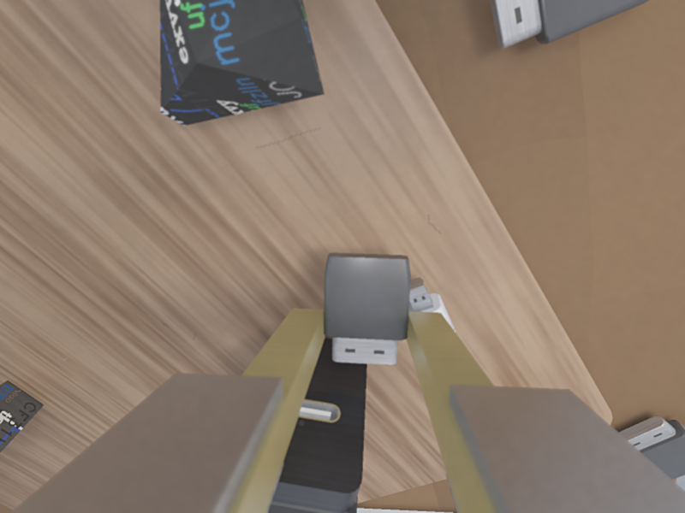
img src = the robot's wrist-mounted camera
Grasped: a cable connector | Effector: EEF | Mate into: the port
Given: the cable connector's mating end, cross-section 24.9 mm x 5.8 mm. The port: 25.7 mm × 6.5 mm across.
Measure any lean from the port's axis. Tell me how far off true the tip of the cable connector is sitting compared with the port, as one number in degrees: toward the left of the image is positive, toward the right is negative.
-8.5°
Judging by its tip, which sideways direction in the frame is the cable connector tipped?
Right
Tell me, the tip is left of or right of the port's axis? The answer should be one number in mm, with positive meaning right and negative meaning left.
19
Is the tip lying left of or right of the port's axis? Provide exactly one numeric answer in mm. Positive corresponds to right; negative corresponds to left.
19
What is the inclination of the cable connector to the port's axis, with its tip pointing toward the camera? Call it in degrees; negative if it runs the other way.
19.9
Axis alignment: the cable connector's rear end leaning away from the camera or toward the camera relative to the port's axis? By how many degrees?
away, 19.9°
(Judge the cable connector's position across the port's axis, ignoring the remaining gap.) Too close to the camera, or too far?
Too far.
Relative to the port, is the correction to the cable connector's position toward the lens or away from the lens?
Toward the lens
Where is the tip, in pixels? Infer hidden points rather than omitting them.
[364, 360]
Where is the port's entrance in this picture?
[304, 408]
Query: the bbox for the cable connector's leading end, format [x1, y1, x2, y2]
[331, 355, 396, 365]
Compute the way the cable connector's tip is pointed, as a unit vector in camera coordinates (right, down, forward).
[-0.02, 0.98, 0.18]
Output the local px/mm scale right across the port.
2.7
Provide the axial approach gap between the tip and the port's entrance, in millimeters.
13 mm
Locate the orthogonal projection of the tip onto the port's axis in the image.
[307, 384]
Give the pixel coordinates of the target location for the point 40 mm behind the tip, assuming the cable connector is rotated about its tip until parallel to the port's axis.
[383, 275]
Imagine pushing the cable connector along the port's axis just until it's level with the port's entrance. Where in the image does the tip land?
[358, 382]
